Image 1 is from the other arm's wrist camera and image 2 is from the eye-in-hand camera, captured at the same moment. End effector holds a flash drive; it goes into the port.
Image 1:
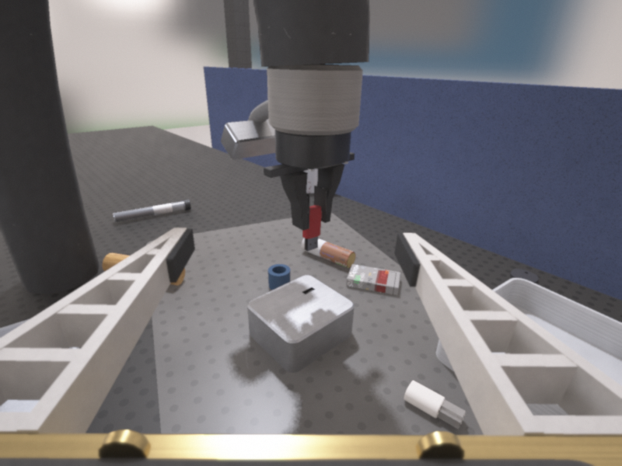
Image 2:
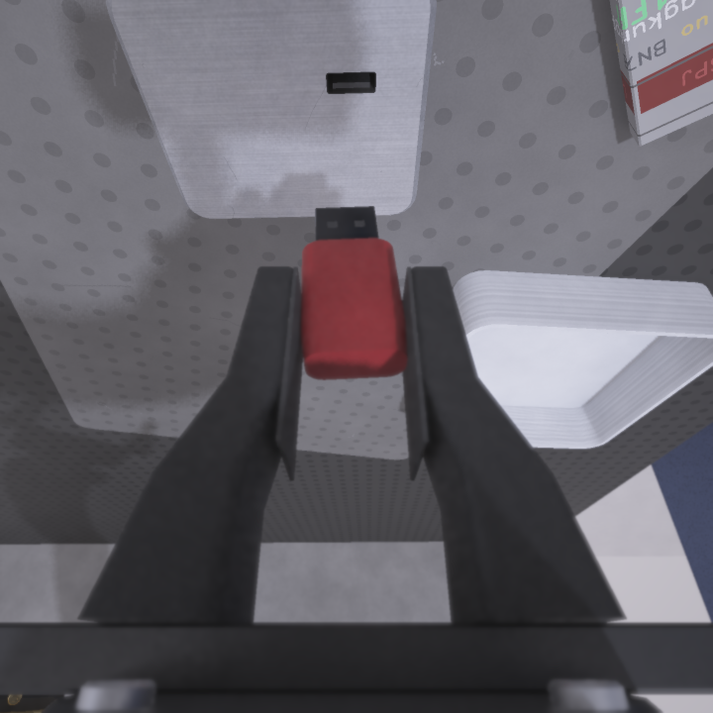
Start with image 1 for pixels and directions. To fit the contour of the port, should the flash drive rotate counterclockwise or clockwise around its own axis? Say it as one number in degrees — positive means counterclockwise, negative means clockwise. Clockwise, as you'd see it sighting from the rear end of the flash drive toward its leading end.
1.6
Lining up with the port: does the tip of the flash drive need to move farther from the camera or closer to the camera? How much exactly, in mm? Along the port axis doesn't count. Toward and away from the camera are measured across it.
Farther, 3.6 mm
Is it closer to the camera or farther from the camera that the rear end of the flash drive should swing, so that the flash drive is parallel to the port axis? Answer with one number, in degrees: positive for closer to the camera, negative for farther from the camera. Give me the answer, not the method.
4.4
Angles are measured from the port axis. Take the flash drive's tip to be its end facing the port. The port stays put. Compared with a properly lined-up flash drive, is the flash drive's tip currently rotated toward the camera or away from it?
The tip is rotated 4.4° toward the camera.
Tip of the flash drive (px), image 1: [311, 248]
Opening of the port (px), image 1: [308, 290]
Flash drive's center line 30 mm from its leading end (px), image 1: [312, 216]
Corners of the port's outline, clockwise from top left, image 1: [301, 292], [311, 286], [315, 289], [305, 294]
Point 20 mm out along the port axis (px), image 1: [308, 272]
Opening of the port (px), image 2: [351, 83]
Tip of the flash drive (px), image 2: [344, 215]
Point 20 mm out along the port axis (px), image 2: [351, 126]
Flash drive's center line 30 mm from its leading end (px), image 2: [353, 328]
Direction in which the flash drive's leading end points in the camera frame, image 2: [-0.05, -0.79, 0.61]
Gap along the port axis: 46.8 mm
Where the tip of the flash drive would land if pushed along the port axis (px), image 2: [346, 97]
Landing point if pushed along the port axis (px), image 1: [310, 293]
